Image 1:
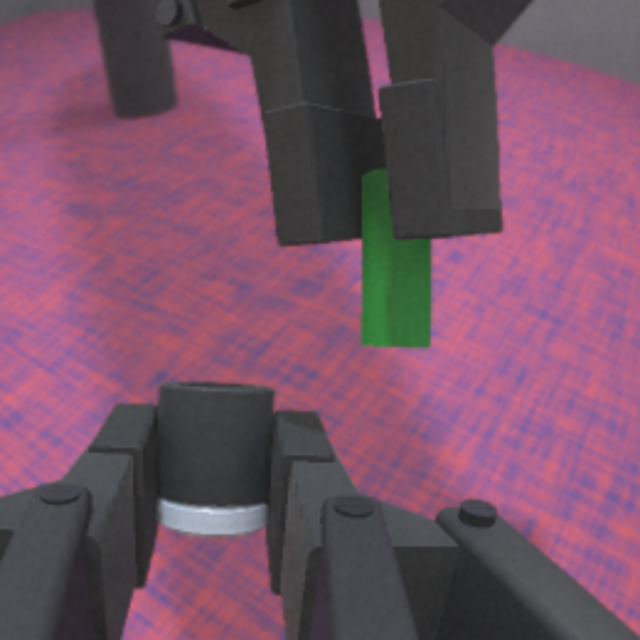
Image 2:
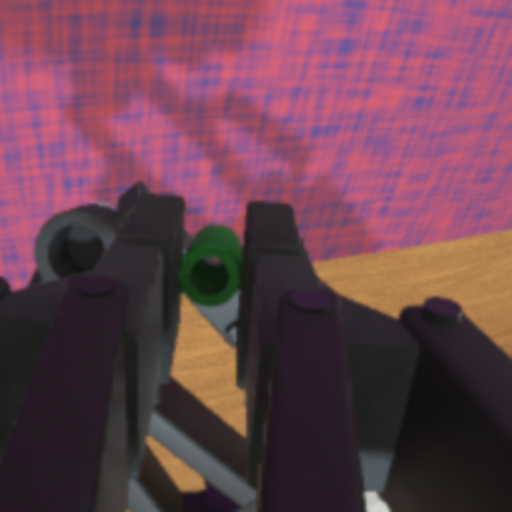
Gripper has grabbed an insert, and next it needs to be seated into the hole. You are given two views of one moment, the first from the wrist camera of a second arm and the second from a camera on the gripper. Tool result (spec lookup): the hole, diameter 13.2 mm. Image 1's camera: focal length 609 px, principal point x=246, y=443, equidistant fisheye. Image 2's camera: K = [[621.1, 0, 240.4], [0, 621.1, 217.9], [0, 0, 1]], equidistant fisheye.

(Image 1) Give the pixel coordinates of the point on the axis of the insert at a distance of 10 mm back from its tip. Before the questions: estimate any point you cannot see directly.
x=396, y=278

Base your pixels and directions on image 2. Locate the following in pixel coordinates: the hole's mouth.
x=76, y=254

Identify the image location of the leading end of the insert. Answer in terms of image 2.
x=216, y=249

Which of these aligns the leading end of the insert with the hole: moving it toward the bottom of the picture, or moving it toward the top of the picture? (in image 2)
down

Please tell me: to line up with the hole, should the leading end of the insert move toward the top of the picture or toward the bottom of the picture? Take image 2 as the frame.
down

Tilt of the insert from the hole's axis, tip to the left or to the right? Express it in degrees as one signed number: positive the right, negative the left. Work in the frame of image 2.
1

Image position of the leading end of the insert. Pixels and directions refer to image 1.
x=395, y=347

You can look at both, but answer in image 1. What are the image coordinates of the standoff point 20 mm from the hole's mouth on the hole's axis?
x=222, y=266

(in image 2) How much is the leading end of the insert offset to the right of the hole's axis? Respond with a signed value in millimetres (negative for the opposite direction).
30.5

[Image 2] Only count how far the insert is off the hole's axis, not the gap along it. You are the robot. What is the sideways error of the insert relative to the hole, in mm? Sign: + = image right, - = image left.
+30.5 mm

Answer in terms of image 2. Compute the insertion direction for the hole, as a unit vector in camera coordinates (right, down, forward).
[-0.02, -0.09, 1.00]

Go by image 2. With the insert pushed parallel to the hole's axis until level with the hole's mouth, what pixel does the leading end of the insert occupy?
x=217, y=244

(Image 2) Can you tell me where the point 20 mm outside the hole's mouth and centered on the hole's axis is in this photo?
x=50, y=271

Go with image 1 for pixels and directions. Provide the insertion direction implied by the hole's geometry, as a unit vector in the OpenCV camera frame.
[-0.05, 0.99, 0.15]

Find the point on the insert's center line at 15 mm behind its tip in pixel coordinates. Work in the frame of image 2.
x=212, y=264

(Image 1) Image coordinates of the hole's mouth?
x=217, y=385

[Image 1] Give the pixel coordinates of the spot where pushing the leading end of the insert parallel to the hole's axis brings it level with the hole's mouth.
x=392, y=400

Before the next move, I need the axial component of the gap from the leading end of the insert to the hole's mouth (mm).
7.7

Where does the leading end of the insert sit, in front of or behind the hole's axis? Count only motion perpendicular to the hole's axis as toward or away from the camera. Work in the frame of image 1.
in front

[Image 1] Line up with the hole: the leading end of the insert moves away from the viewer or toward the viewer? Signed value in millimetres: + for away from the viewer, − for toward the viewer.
13.6
